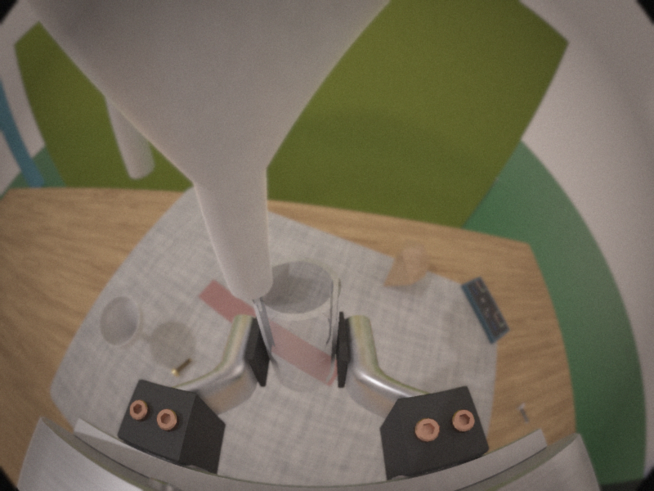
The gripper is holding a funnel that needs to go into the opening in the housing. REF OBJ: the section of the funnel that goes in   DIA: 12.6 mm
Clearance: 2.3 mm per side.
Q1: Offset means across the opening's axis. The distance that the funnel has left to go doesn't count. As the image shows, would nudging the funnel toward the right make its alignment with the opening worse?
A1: No

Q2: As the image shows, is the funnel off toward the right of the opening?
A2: No

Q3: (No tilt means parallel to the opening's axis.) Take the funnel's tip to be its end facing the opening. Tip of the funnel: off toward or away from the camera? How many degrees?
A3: Away, 2.3°

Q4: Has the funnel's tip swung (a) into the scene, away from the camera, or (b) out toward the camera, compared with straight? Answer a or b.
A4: a
